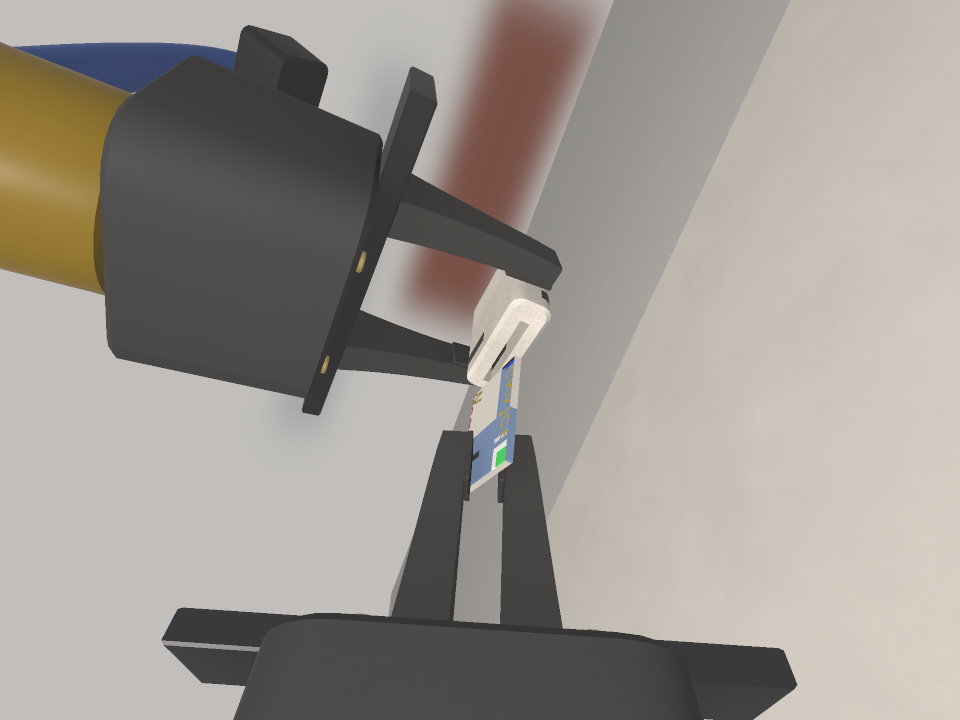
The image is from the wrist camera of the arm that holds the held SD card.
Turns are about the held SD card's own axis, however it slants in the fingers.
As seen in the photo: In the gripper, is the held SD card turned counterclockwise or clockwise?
clockwise

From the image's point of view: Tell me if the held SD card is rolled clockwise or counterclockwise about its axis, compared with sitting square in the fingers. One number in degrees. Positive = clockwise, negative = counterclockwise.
27

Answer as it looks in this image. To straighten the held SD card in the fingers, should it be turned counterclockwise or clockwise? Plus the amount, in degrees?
counterclockwise, 27°
